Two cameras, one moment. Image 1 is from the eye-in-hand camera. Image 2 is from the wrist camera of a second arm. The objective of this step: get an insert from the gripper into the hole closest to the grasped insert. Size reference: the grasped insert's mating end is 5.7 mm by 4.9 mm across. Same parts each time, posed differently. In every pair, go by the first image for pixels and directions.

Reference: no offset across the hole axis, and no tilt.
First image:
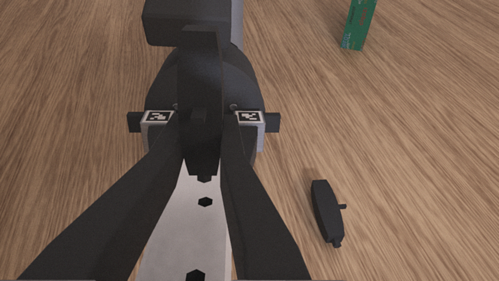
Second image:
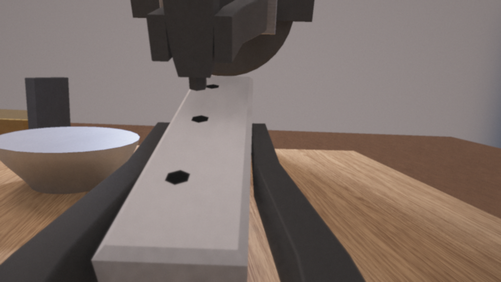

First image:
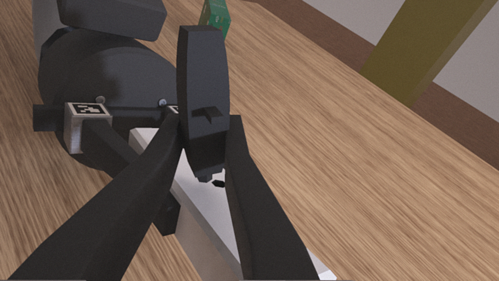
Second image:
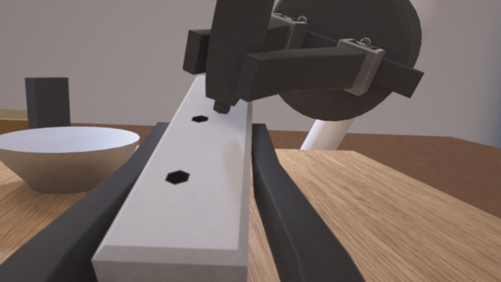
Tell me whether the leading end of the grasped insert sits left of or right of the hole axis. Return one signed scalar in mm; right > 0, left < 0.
-5.5
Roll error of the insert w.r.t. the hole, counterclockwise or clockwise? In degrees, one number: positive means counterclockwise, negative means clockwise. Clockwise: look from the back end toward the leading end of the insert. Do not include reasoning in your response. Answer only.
-11
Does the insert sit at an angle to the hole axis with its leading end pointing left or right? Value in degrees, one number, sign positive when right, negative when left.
11
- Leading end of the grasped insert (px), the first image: (204, 178)
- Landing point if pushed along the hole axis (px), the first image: (203, 186)

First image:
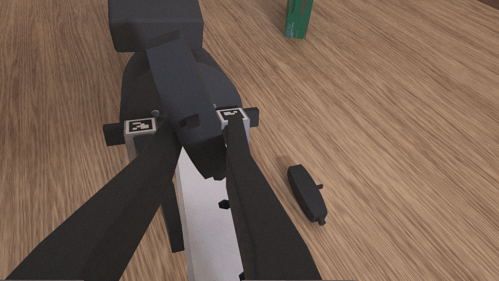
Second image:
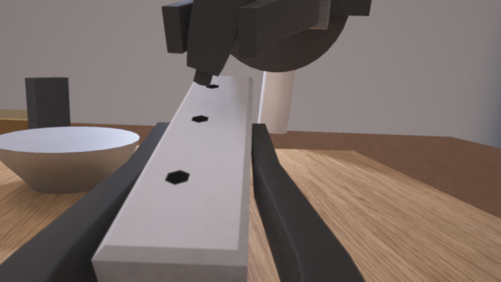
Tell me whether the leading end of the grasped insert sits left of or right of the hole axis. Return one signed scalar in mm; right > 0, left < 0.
-1.6
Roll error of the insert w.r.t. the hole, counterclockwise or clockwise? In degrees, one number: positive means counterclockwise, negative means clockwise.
-3
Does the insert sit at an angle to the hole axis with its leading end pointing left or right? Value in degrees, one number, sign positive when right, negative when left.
16
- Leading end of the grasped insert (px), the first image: (220, 176)
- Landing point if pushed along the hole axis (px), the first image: (221, 202)

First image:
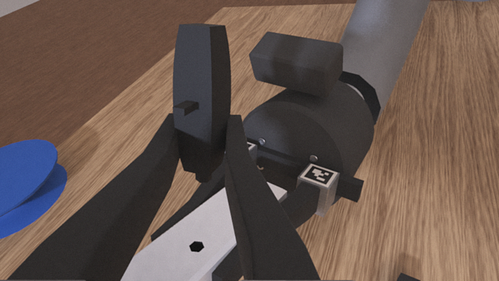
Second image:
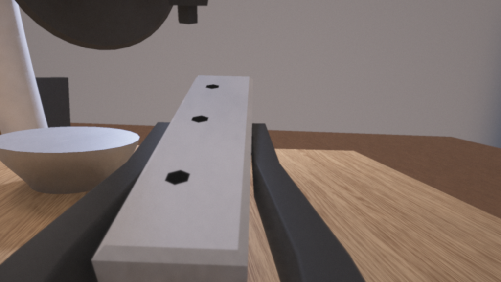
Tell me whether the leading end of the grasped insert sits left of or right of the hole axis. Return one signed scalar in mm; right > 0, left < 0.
3.4
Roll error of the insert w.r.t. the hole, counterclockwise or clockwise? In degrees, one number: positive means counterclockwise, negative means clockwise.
15
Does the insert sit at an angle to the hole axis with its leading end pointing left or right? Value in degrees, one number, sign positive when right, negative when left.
-1
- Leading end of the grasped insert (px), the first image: (203, 179)
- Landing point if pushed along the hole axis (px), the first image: (205, 241)

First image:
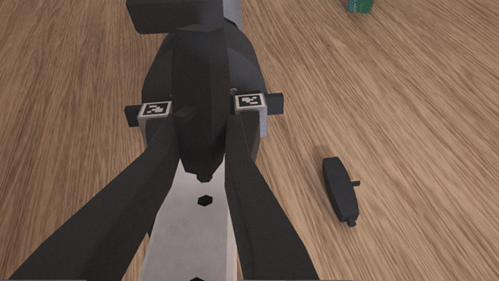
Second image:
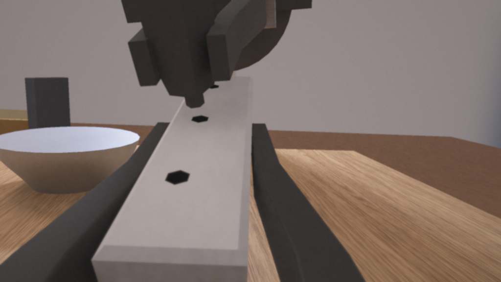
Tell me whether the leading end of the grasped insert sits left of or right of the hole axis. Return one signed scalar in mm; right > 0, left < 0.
1.1
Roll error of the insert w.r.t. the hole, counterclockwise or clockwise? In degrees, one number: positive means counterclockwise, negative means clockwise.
-21
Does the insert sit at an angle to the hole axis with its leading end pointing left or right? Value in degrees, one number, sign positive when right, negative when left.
-6
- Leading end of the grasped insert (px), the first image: (204, 178)
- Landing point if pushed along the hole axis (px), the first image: (207, 192)
